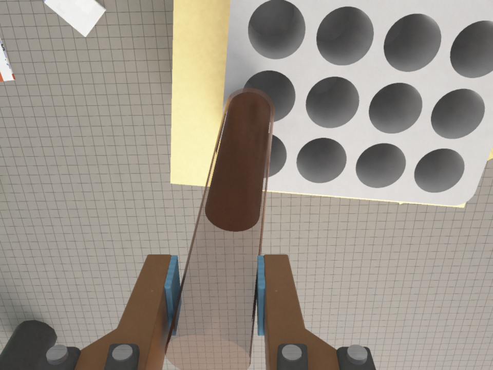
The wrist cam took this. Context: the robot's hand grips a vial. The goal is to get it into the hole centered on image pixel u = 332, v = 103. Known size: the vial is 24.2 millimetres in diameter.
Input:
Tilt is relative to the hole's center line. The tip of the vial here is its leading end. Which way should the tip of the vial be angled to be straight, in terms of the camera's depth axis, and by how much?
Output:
Away from the camera, 12°
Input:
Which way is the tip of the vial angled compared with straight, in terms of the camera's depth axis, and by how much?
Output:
Toward the camera, 12°
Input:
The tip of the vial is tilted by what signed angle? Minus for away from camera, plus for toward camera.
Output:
+12°
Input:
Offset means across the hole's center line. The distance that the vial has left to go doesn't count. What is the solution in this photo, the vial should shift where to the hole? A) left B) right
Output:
B
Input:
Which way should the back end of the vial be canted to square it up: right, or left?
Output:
It should be canted right.
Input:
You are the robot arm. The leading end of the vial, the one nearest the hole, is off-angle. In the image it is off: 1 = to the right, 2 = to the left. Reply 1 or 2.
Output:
1
